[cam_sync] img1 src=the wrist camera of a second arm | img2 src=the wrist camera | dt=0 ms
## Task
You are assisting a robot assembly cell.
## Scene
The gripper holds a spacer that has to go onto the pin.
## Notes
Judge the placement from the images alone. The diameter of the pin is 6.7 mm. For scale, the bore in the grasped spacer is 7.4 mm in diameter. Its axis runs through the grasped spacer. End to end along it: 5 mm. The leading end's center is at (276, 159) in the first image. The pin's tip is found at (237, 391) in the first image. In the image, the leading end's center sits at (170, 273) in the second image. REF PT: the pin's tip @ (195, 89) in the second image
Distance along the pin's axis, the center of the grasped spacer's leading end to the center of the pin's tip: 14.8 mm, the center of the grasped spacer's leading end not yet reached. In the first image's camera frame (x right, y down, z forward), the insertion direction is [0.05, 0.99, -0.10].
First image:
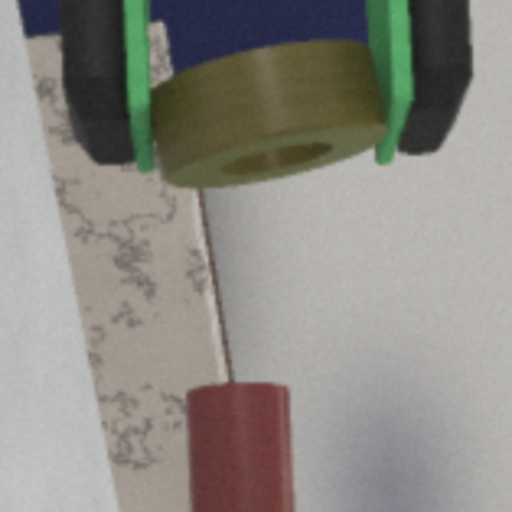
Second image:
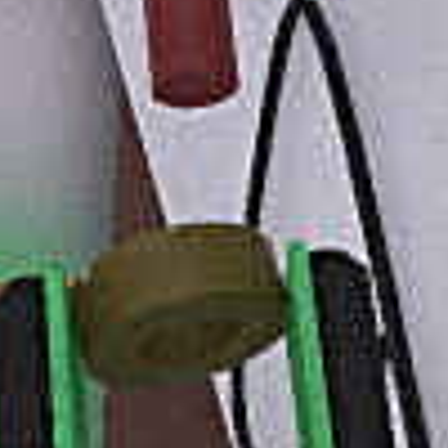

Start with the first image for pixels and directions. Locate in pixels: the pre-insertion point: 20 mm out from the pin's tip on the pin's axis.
(223, 91)

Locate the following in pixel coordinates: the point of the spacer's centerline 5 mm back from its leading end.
(260, 83)

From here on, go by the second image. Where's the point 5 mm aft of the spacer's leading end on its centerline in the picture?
(188, 336)

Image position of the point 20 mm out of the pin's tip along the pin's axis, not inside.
(222, 344)

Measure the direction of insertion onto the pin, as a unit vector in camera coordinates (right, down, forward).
[-0.08, -0.92, 0.39]

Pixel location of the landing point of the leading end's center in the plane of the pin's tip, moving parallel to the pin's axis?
(152, 84)

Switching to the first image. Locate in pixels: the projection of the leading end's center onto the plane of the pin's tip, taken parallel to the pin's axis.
(287, 385)

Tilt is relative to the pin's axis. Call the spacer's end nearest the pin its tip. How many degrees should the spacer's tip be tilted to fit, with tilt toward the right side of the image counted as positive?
-9°

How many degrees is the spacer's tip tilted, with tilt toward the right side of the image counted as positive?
9°

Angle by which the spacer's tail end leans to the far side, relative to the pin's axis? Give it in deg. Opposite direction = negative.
-6

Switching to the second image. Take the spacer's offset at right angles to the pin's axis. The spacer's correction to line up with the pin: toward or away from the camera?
Away

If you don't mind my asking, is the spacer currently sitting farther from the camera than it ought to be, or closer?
closer
